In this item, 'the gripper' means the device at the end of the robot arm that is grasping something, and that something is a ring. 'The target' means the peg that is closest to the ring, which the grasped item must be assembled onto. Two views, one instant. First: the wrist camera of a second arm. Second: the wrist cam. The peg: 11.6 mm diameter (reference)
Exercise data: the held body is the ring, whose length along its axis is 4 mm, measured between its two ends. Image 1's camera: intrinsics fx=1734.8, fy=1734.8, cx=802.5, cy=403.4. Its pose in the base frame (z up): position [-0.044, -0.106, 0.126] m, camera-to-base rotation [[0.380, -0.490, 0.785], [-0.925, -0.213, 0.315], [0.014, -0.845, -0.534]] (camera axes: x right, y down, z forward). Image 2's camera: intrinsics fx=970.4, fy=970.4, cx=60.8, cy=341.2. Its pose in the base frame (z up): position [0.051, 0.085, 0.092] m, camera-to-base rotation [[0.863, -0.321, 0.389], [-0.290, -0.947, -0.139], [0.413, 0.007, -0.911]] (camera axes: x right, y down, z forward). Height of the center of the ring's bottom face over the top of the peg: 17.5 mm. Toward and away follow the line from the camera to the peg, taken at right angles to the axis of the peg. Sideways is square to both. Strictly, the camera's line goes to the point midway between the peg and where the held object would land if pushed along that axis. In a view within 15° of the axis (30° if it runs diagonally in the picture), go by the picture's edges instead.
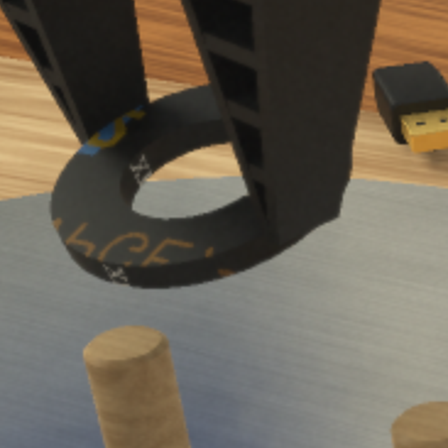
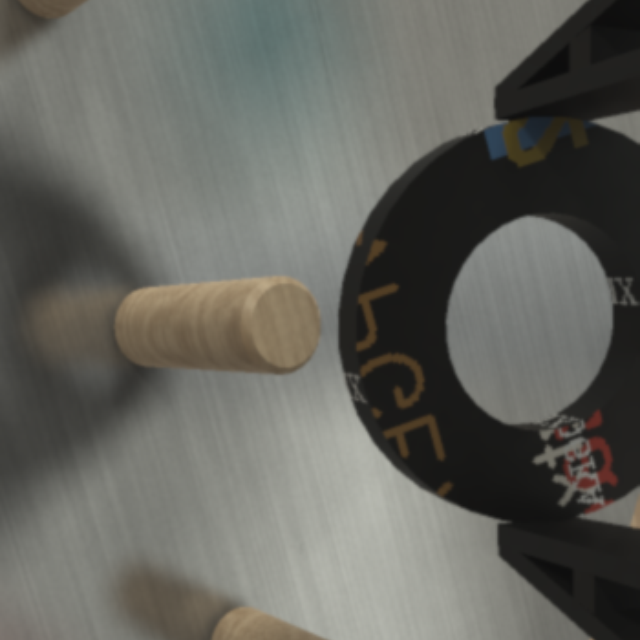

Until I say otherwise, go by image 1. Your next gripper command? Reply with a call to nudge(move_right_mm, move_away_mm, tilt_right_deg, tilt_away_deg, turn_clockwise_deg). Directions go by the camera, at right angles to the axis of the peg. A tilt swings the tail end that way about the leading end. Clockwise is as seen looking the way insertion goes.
nudge(-15.4, -8.3, 12, 10, 0)
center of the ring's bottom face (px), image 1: (209, 191)
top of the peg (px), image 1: (124, 342)
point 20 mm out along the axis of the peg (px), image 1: (96, 216)
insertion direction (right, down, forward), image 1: [-0.01, 0.85, 0.53]
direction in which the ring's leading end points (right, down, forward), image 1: [0.11, 0.69, 0.71]
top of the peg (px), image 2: (286, 325)
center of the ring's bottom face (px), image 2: (519, 320)
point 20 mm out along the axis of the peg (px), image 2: (413, 323)
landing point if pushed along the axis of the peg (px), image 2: (400, 322)
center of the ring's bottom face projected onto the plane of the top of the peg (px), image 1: (229, 298)

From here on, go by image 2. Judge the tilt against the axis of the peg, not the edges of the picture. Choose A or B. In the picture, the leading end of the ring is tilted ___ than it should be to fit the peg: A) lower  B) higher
B

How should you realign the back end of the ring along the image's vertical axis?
Tilt it up
